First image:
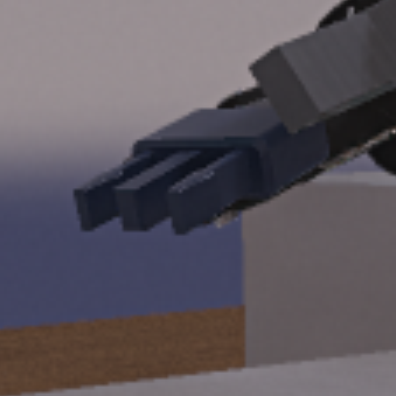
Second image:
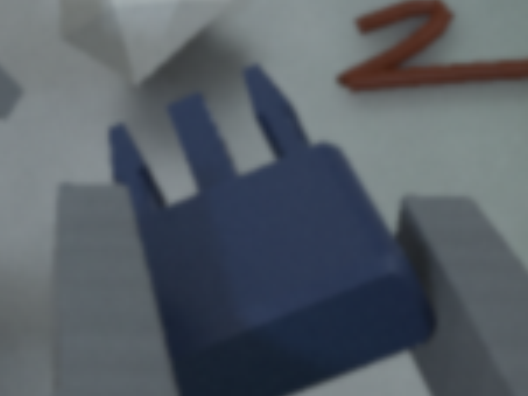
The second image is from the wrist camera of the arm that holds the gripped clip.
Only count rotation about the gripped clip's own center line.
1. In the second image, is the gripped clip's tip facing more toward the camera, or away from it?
away

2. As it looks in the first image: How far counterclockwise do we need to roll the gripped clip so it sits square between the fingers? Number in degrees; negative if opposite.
28

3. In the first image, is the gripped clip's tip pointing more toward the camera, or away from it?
toward
